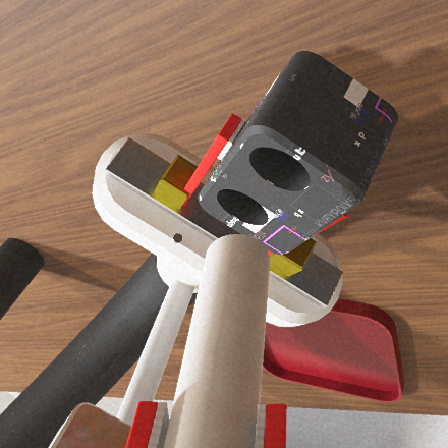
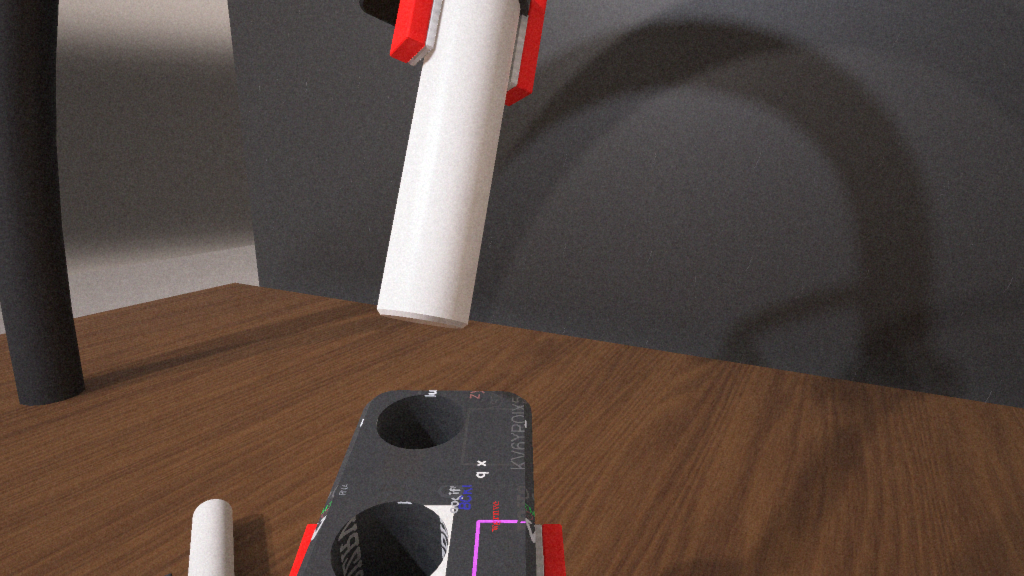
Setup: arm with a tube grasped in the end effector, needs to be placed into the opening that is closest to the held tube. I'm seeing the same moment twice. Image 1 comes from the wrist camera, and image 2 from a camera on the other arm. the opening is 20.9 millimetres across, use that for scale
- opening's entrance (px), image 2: [421, 420]
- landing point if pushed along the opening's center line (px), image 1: [280, 181]
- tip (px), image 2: [421, 321]
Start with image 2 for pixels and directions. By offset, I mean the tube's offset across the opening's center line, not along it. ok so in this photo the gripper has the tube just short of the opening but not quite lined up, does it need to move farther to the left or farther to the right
farther to the left
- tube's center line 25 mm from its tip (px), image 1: [229, 320]
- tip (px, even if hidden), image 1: [238, 258]
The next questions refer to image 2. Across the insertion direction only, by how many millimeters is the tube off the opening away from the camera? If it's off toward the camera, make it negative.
-6 mm
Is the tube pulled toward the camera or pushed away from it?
pulled
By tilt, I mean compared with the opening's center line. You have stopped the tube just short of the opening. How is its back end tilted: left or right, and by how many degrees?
Right, 14°
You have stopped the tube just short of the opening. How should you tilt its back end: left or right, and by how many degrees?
Left, 14°
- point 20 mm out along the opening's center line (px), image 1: [250, 221]
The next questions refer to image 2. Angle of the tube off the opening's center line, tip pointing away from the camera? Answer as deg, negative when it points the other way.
-30
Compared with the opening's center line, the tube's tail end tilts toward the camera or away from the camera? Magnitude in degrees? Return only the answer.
30° away
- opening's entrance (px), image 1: [279, 169]
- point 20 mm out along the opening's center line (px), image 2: [415, 346]
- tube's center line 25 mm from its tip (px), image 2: [442, 205]
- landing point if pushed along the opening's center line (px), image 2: [429, 436]
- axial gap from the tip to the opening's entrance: 29 mm
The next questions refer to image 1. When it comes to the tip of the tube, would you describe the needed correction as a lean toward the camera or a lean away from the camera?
Toward
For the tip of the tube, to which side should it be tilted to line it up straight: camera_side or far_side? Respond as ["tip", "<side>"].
["tip", "camera_side"]
